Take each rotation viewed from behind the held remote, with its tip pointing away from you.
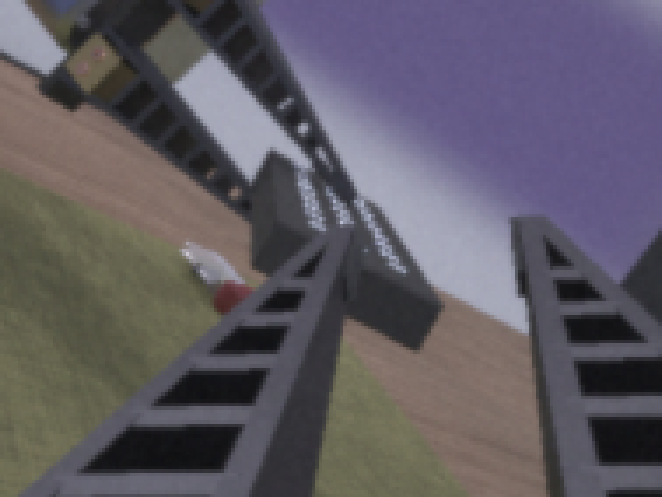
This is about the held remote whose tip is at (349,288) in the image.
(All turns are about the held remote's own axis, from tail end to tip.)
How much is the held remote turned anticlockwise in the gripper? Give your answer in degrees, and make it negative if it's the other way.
-18
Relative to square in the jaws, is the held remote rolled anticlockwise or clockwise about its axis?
clockwise
